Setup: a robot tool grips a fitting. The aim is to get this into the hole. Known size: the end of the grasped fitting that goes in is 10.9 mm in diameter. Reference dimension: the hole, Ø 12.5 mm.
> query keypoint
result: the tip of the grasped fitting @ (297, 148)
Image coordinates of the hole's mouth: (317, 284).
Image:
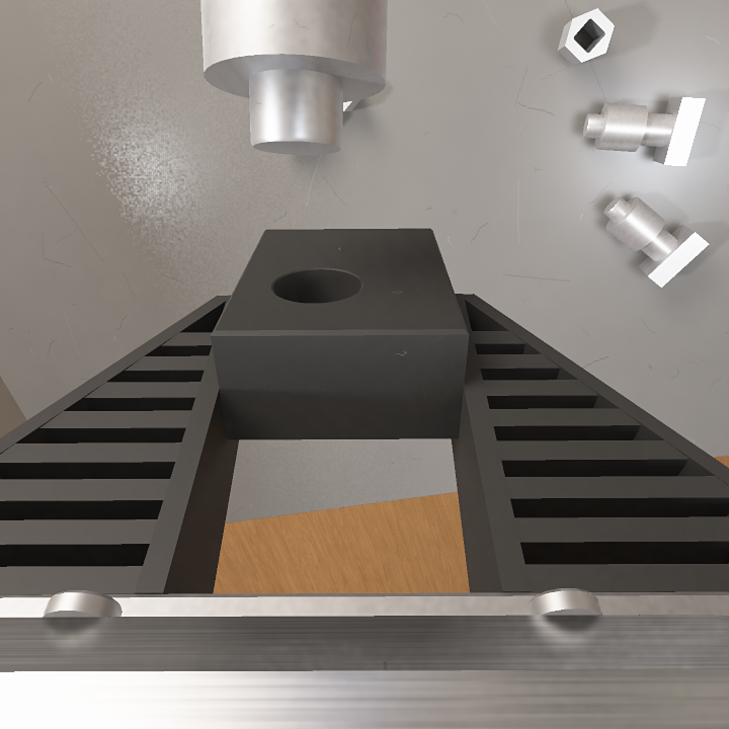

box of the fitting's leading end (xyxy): [253, 141, 340, 155]
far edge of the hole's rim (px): (316, 268)
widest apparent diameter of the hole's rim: 89 px
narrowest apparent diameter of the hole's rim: 34 px
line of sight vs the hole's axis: 68 degrees
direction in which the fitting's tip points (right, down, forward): [-0.02, 0.98, 0.22]
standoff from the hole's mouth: 18 mm
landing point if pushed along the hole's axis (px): (306, 289)
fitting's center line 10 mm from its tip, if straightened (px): (290, 53)
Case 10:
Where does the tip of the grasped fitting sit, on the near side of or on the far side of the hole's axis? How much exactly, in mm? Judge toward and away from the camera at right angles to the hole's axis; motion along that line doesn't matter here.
2 mm to the near side
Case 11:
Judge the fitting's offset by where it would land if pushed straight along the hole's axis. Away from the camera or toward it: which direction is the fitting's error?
Toward the camera.
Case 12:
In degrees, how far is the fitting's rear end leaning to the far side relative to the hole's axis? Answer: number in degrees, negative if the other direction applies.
18
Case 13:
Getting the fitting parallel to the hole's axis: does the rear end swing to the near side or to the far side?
near side
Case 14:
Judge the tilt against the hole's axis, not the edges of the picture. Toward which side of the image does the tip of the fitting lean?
Left
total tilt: 18 degrees
